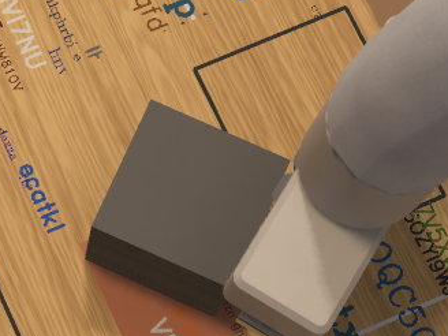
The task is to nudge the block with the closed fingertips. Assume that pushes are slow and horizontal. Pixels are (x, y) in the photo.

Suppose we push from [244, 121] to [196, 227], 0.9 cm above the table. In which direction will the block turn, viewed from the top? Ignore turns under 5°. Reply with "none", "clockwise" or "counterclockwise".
clockwise
